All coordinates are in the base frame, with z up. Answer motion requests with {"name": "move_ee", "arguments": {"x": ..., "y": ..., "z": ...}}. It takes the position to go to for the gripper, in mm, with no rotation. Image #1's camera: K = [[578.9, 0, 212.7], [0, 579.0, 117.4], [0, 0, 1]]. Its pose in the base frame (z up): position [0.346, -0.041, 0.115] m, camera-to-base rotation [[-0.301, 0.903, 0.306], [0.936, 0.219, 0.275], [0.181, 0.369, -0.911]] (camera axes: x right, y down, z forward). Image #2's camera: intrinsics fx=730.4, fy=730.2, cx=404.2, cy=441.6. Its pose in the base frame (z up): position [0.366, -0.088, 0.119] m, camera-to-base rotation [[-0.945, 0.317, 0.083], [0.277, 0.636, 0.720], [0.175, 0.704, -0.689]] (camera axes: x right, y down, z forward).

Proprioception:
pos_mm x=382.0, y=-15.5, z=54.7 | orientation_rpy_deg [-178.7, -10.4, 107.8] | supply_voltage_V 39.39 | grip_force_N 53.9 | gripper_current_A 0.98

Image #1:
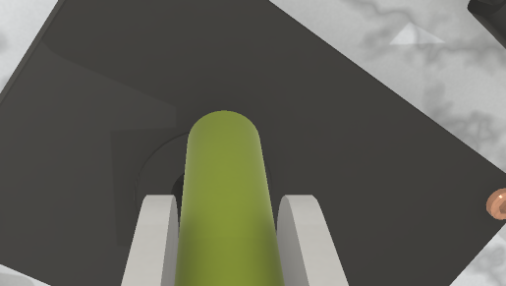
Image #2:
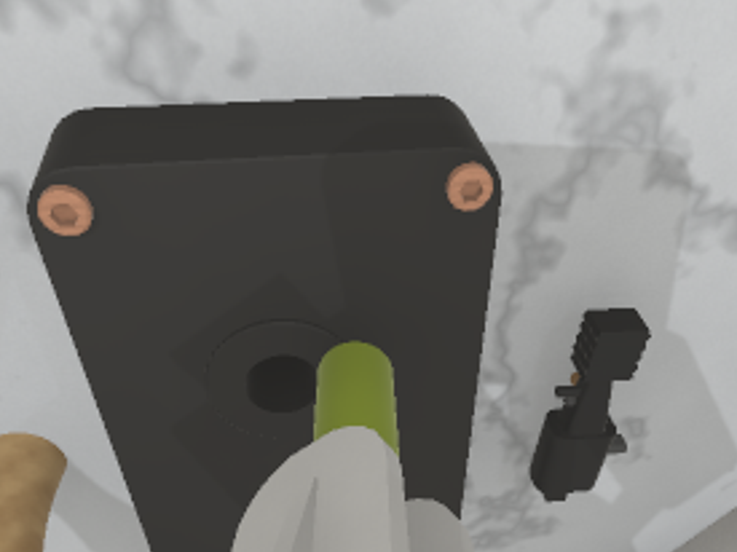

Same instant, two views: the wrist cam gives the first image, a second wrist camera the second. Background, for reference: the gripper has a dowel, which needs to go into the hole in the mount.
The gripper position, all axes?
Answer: x=382.0, y=-15.5, z=54.7

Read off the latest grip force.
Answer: 53.9 N

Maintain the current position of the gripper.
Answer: {"name": "move_ee", "arguments": {"x": 382.0, "y": -15.5, "z": 54.7}}

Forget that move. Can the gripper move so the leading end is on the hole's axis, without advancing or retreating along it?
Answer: {"name": "move_ee", "arguments": {"x": 395.3, "y": -13.8, "z": 54.7}}
